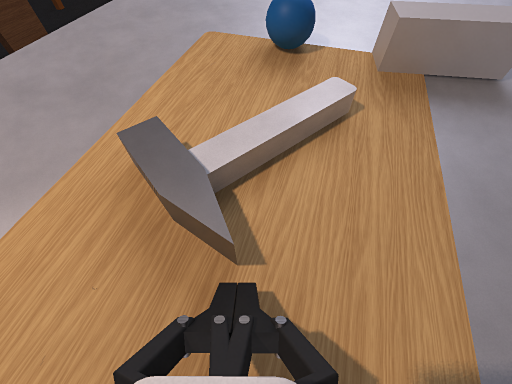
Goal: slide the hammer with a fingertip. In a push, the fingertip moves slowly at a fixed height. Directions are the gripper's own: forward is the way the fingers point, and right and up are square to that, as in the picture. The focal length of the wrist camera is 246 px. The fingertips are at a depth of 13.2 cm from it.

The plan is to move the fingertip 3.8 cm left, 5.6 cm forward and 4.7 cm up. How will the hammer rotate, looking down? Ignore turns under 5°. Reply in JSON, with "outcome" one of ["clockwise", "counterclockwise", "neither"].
{"outcome": "counterclockwise"}
